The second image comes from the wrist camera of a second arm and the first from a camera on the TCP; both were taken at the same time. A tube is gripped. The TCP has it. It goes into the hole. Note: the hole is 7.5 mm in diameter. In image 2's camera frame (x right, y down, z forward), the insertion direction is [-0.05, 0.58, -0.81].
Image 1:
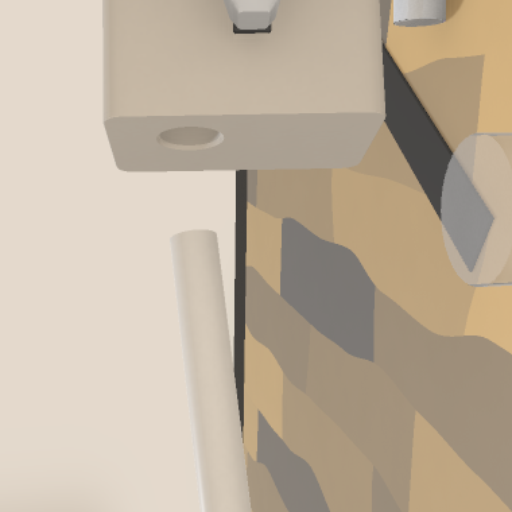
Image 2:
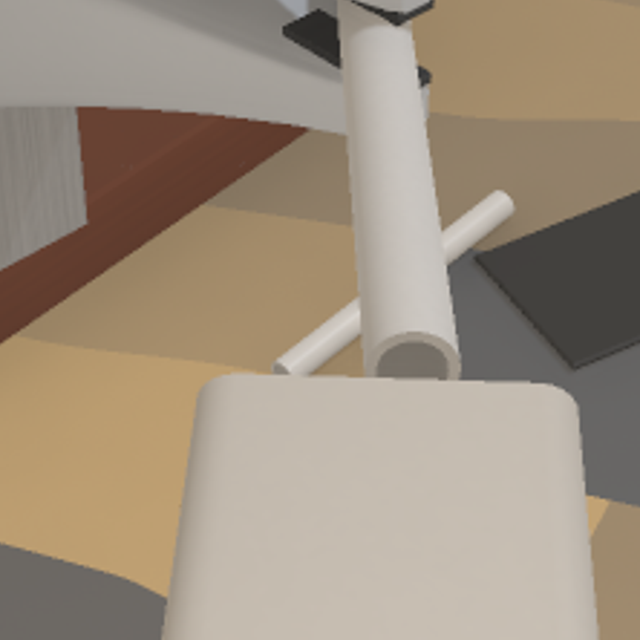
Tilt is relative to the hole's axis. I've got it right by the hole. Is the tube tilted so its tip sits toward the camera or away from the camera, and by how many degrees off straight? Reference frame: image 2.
Tip toward the camera, 5°
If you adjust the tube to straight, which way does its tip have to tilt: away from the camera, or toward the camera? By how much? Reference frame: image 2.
Away from the camera, 5 degrees
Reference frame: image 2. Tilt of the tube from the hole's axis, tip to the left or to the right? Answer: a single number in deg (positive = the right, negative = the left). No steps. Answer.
4
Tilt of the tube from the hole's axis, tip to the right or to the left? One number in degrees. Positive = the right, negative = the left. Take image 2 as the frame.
4
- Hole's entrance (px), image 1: (190, 138)
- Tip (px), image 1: (193, 237)
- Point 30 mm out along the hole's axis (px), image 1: (195, 380)
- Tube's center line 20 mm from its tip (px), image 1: (211, 393)
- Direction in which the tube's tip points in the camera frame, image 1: [-0.12, -0.97, 0.22]
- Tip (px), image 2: (412, 370)
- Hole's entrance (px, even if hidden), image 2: (339, 505)
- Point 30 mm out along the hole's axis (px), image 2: (356, 187)
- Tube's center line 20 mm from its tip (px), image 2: (393, 198)
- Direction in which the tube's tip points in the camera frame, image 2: [0.03, 0.50, -0.86]
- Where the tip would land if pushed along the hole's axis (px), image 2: (410, 509)
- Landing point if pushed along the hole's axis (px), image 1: (191, 149)
